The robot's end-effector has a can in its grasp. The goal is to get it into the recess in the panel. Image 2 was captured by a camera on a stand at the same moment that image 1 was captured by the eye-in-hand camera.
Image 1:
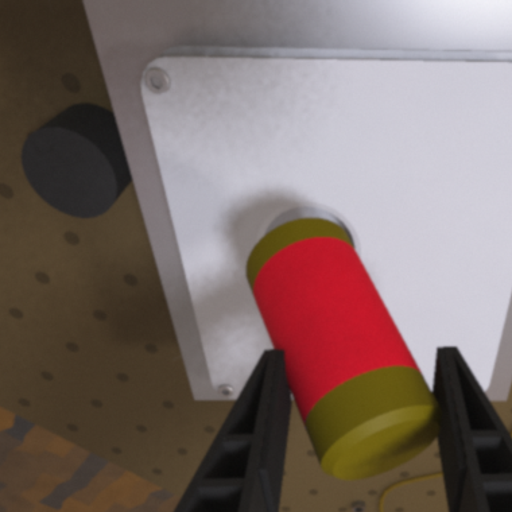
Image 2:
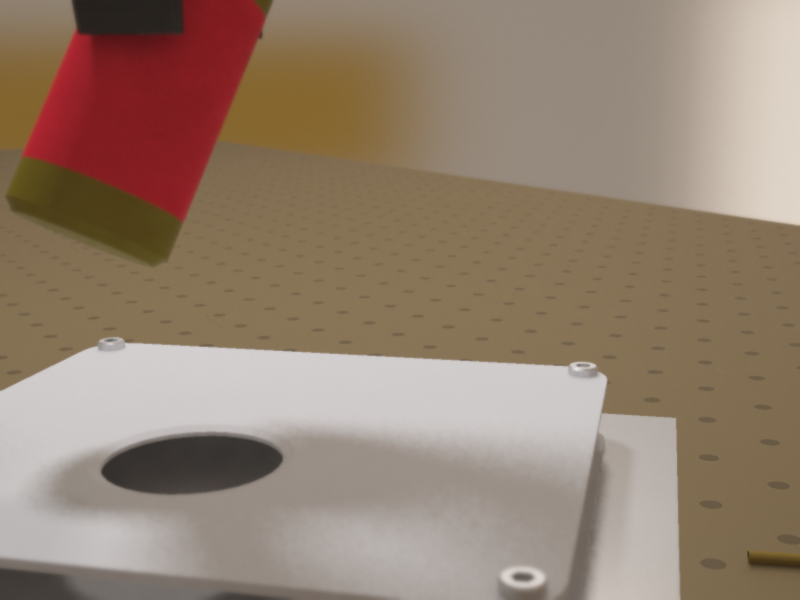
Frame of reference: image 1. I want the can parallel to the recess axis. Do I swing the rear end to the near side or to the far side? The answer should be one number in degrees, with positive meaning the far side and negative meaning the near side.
-13
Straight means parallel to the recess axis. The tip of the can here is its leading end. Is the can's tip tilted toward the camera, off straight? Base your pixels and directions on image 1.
Yes.
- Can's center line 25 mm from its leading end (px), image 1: [329, 328]
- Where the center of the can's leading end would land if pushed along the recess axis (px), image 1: [306, 199]
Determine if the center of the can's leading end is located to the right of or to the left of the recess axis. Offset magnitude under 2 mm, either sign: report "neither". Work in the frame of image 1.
Left
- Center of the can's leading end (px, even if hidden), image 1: [297, 257]
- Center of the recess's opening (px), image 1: [309, 252]
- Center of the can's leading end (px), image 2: [83, 240]
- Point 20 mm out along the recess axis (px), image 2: [187, 346]
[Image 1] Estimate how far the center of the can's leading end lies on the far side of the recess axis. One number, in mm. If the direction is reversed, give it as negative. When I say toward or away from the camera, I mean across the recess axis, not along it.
-18
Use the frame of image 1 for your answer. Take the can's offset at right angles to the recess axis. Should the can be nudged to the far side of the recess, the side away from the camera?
Yes
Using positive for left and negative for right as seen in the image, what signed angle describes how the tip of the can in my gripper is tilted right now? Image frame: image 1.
25°
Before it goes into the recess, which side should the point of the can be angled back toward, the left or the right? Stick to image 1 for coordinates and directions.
It should be angled back toward the right.
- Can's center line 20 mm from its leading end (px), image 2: [127, 134]
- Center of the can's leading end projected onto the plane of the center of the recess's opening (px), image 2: [97, 448]
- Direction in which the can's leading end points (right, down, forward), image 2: [-0.35, 0.93, -0.11]
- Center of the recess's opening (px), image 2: [193, 456]
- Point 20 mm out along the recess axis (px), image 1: [305, 283]
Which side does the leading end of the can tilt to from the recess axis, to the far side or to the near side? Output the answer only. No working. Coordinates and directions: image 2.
Near side
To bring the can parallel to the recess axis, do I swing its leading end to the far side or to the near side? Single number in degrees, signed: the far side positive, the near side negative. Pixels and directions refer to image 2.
13
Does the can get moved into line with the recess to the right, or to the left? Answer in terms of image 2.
right
